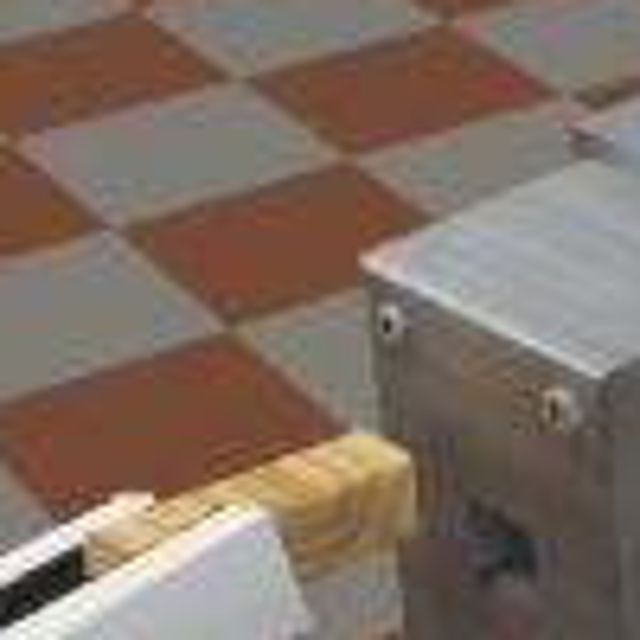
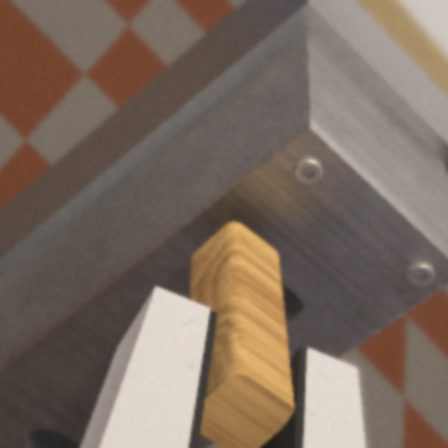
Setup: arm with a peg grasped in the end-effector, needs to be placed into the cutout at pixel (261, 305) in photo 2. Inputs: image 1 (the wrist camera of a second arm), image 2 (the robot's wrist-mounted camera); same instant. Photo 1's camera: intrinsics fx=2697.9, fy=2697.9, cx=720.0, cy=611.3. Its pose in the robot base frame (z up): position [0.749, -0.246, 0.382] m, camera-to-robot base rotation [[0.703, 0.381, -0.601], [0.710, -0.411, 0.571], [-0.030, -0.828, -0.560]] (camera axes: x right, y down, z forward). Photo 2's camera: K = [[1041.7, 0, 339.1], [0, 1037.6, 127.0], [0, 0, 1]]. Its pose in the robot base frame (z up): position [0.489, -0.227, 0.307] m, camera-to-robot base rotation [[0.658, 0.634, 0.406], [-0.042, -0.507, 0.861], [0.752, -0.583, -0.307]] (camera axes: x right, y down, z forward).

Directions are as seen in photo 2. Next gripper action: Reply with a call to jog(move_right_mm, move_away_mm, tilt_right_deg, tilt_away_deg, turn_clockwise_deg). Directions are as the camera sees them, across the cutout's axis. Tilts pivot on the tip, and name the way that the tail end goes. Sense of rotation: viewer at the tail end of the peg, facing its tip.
jog(4.3, 12.7, -4, 4, 3)
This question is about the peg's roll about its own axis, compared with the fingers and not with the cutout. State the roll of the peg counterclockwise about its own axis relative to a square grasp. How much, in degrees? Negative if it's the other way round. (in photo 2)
-17
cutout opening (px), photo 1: [503, 557]
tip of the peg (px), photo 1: [385, 484]
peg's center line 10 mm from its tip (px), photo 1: [307, 515]
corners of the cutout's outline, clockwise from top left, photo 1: [465, 495], [533, 532], [541, 620], [473, 581]
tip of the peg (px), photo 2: [234, 259]
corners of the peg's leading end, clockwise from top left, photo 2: [185, 261], [233, 217], [283, 256], [236, 298]
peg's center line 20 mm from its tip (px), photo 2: [238, 347]
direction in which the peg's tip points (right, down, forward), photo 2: [-0.11, -0.45, 0.88]
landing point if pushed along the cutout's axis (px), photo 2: [236, 238]
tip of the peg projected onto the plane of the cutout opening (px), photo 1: [423, 466]
